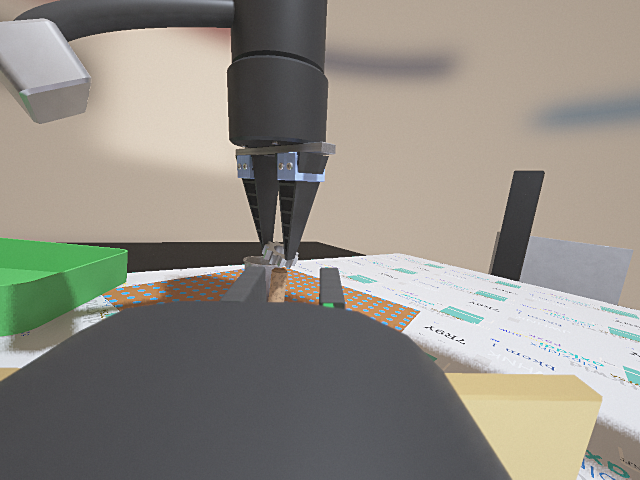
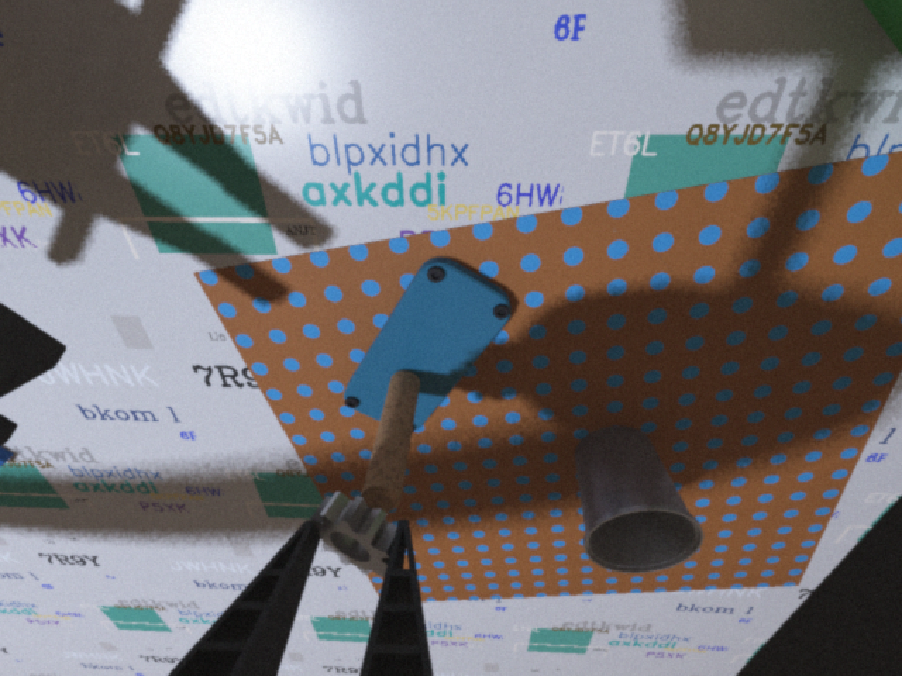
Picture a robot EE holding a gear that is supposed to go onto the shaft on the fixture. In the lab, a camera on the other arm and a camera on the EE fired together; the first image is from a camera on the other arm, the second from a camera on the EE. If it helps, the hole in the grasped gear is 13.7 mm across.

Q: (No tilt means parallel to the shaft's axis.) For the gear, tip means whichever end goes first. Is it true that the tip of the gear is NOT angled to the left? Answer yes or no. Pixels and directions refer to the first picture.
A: no
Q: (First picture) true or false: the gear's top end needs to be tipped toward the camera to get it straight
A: false
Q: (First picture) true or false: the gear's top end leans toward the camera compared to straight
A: true
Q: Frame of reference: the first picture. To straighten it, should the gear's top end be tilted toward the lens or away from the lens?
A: Away from the lens, 15.0 degrees.
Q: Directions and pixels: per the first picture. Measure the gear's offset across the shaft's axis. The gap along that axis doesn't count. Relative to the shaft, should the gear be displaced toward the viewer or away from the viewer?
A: Away from the viewer
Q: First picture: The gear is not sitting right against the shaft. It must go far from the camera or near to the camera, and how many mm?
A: Far from the camera, by 4.4 mm.
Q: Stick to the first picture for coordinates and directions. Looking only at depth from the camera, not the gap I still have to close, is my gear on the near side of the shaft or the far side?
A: It's on the near side.
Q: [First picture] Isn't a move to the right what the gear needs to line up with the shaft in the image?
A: Yes
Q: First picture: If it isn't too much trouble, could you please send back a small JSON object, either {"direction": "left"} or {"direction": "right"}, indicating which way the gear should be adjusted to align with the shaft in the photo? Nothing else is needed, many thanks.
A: {"direction": "right"}
